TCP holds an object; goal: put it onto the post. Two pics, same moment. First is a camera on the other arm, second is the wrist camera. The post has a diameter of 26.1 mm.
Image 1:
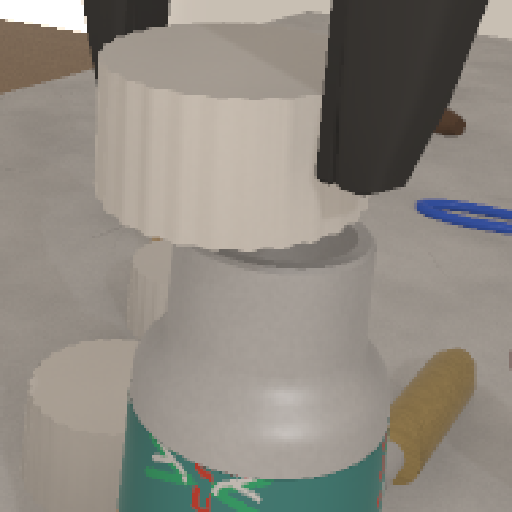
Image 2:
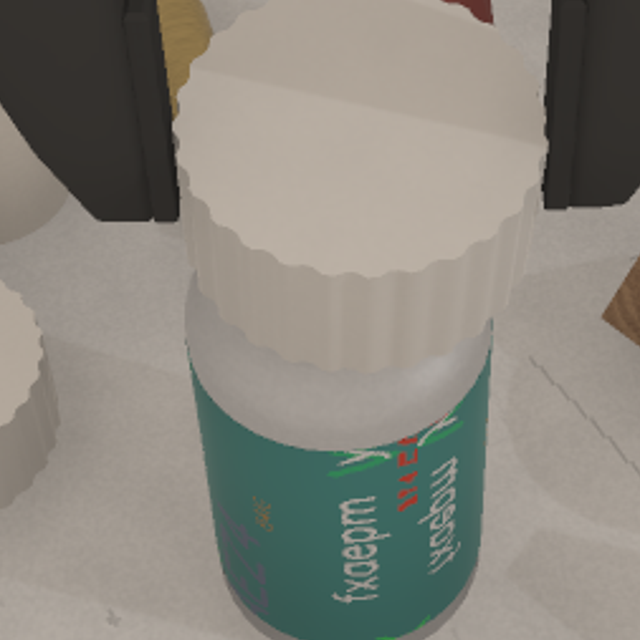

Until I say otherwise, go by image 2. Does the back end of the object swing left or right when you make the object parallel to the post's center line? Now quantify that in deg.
2° left
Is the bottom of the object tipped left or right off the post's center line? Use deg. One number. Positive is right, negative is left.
-2
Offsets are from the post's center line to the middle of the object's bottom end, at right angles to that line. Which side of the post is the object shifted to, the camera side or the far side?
The camera side, 10.9 mm.
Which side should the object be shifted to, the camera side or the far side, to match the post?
The far side, 10.9 mm.
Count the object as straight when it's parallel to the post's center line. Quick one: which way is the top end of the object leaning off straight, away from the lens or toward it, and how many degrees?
Toward the lens, 6°
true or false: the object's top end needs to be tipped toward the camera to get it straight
false
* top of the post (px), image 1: (275, 226)
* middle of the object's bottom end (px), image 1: (232, 182)
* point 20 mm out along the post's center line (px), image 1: (290, 72)
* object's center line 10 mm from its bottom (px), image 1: (236, 100)
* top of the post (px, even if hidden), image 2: (333, 193)
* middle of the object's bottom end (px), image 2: (358, 221)
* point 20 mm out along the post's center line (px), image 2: (326, 50)
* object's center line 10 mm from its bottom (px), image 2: (360, 157)
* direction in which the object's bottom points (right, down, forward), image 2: [-0.03, 0.61, 0.79]
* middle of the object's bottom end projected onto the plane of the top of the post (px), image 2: (360, 276)
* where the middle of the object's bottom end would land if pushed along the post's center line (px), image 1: (226, 251)
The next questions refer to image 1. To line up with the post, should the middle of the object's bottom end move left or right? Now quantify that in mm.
5.8 mm right
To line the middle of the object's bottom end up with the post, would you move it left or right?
right
